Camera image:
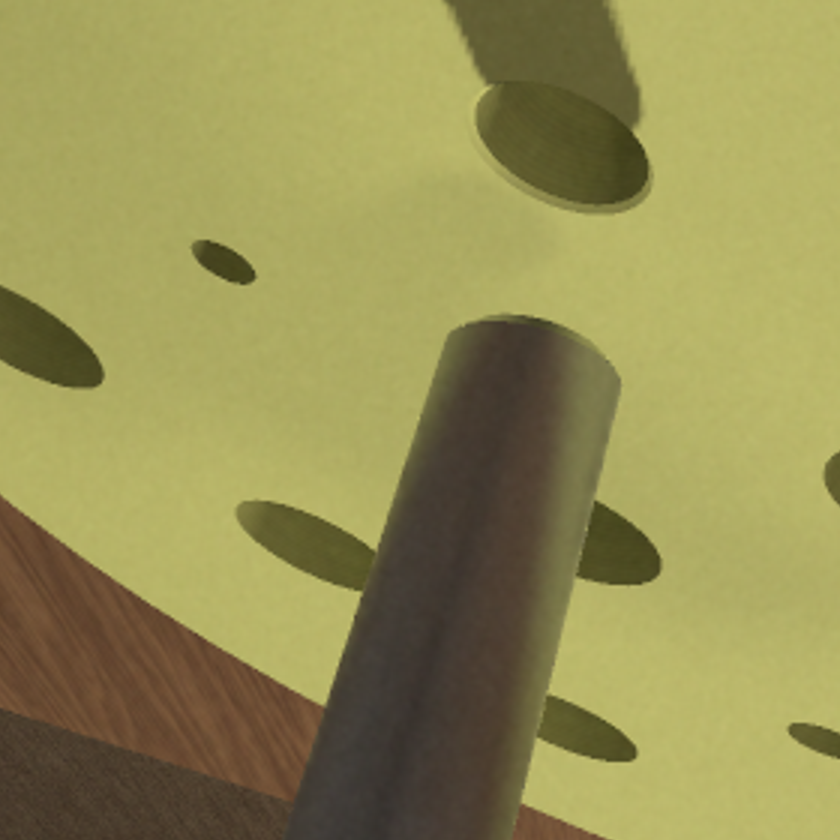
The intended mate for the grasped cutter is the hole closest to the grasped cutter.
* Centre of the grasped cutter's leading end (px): (537, 351)
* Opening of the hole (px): (558, 150)
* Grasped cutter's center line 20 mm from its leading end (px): (433, 715)
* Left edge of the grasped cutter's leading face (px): (468, 328)
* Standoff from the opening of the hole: 12.8 mm
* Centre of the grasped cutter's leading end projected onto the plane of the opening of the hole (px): (614, 179)
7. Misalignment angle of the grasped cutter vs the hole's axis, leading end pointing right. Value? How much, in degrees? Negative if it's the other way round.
-8
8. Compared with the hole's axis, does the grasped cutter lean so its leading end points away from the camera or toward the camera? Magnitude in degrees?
Toward, 1°
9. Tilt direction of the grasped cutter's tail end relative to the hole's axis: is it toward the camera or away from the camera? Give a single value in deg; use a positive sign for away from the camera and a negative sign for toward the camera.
1
